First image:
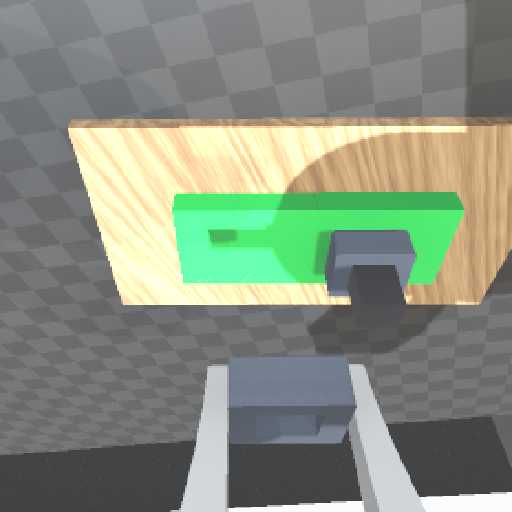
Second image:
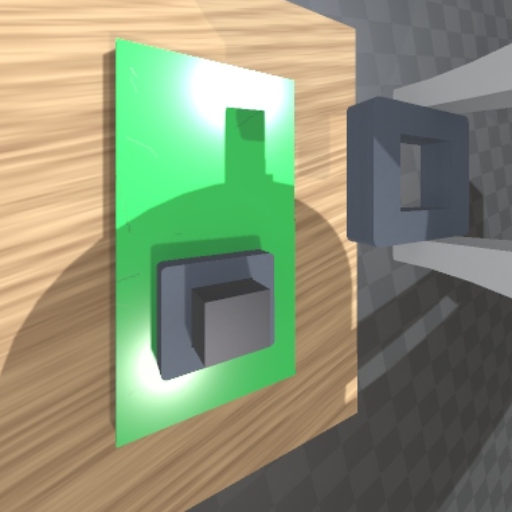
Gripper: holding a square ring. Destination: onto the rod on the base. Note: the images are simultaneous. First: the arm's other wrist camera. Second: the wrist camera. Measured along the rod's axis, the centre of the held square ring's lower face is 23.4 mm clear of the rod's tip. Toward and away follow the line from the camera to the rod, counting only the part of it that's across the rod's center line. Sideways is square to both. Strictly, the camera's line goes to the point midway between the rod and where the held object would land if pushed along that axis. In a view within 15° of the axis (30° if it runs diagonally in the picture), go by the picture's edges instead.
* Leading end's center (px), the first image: [284, 377]
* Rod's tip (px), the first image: [380, 316]
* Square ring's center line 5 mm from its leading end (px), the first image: [286, 406]
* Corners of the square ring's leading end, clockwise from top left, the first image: [227, 355], [348, 354], [333, 396], [230, 398]
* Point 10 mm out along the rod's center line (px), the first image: [390, 355]
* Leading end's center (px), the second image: [397, 175]
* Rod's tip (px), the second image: [239, 326]
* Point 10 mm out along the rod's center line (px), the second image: [257, 343]
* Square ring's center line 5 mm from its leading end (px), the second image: [415, 174]
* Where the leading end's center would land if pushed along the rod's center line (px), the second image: [333, 179]
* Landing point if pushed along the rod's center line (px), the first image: [277, 272]

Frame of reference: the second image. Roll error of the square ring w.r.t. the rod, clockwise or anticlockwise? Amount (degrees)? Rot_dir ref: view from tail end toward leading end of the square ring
0°

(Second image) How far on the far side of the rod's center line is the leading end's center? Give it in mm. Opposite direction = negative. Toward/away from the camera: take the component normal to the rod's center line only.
9.9

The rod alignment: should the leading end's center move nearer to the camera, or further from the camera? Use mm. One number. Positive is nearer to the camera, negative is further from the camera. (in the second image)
9.9

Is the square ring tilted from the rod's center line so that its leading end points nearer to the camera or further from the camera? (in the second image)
Further
